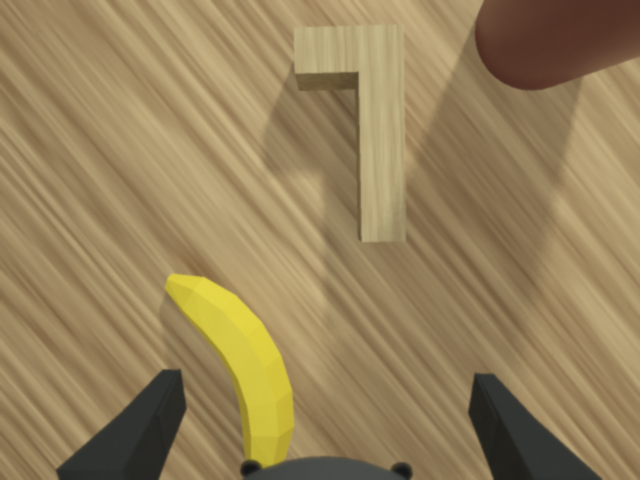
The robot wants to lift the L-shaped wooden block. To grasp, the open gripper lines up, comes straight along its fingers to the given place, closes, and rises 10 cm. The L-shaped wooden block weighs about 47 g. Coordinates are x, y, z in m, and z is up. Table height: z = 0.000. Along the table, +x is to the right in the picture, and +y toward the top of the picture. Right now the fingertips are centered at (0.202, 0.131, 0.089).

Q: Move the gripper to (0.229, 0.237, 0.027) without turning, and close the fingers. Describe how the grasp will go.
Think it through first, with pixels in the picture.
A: Open fingertips: (278, 120) and (487, 120)
Their height above the table: 0.027 m
Way in: clear.
The fingers overlap it by 0.005 m from their tips.
Width at the pads: 0.021 m
Once gripped, the pads press on it head-on.
Weight: about 47 g
Center of mass: (366, 121)
The pads can hold that.
Answer: It's held firmly, and lifts cleanly.
